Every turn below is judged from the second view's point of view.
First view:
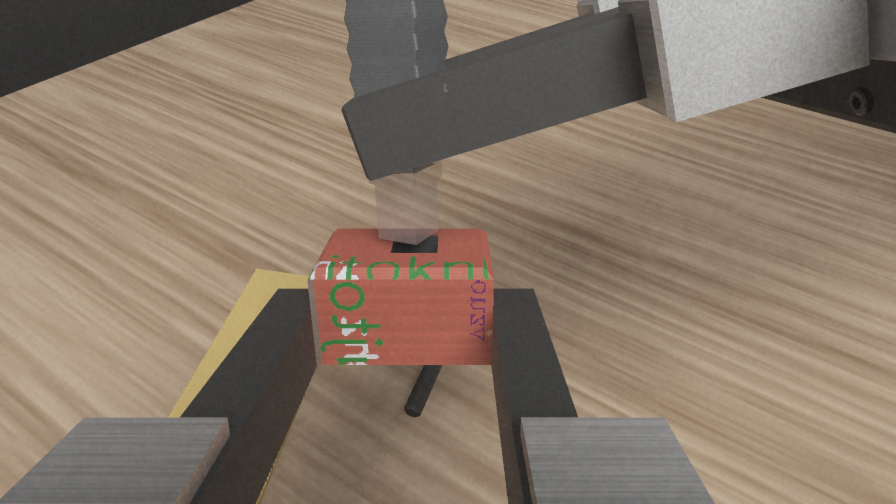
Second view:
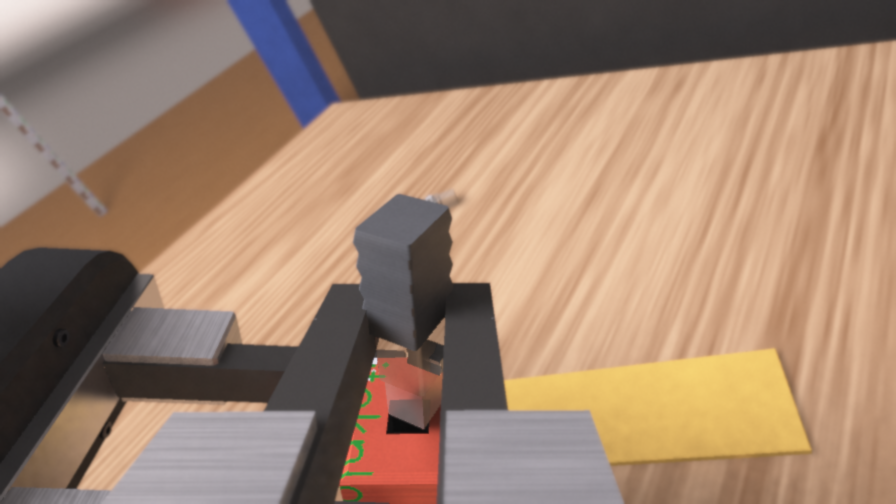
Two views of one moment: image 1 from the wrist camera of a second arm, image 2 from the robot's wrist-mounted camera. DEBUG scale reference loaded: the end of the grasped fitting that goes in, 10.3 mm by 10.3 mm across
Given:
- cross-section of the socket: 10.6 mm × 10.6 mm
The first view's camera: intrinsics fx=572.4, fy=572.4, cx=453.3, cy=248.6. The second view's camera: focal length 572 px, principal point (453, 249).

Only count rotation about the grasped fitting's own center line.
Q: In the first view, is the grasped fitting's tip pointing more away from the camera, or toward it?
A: Away
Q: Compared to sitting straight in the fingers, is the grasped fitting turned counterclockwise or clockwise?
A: Clockwise
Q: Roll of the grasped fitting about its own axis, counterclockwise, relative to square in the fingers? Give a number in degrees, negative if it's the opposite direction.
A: -27
